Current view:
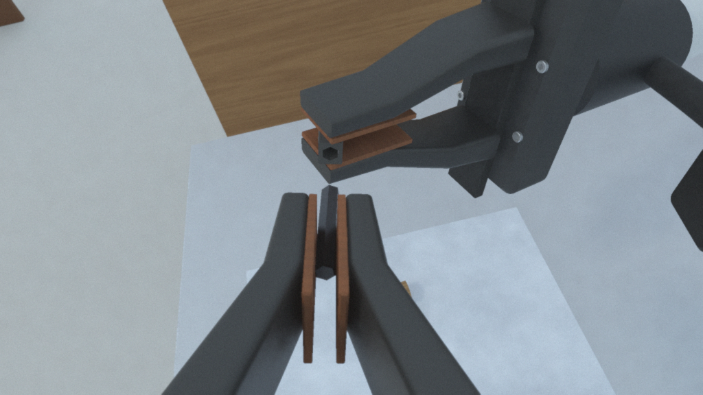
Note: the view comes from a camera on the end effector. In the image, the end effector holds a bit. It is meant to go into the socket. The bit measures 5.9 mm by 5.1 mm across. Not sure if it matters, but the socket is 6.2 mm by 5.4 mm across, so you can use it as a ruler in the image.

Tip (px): (330, 191)
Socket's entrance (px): (330, 153)
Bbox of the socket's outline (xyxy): [322, 147, 338, 160]
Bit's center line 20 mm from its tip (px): (327, 232)
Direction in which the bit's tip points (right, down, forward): [0.01, -0.58, 0.81]
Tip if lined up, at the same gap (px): (329, 198)
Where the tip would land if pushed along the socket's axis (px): (331, 147)
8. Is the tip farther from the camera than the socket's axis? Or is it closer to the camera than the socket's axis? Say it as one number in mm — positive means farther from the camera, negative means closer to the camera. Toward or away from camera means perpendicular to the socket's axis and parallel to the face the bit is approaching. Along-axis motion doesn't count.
-3.0
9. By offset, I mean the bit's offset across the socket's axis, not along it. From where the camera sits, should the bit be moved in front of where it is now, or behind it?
behind
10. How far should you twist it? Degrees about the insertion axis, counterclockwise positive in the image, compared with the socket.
-11
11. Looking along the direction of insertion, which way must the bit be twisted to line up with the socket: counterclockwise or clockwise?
clockwise
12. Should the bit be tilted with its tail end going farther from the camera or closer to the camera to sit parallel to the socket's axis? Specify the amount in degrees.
8 deg farther
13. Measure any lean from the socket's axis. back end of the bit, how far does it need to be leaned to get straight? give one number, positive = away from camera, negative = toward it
+8°
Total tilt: 8 deg
